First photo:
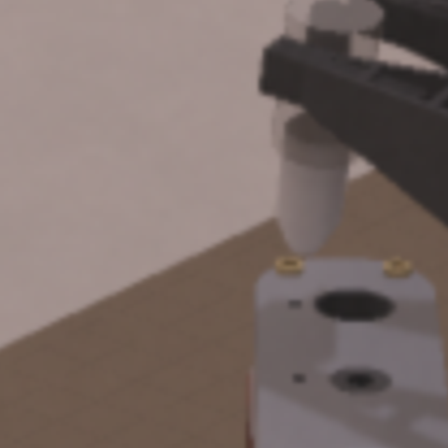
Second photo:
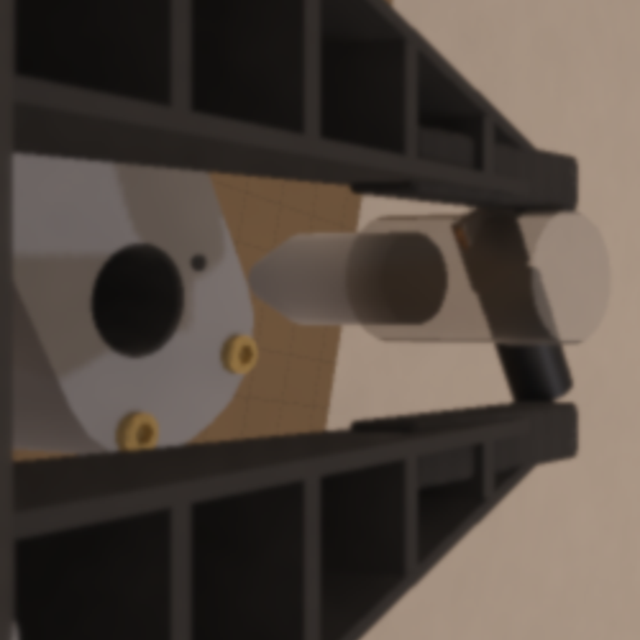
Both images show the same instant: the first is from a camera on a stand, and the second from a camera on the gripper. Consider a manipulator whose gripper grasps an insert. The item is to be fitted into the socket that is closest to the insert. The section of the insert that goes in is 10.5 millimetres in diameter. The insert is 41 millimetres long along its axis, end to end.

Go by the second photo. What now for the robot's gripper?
Tilt the insert's tail end 2.9° down in the image and 7.4° farther from the camera, pivoting on its tip. Move the insert 3.2 mm down in the image and 7.6 mm closer to the camera. Then guide it straight in.
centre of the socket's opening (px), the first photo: [354, 305]
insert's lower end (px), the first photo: [303, 246]
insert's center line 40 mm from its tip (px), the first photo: [334, 13]
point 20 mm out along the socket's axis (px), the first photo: [358, 185]
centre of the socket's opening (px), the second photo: [139, 300]
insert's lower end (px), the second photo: [265, 279]
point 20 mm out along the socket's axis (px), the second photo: [305, 310]
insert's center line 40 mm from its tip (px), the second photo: [568, 277]
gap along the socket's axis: 9.1 mm
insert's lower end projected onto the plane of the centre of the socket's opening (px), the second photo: [193, 275]
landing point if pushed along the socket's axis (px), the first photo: [301, 301]
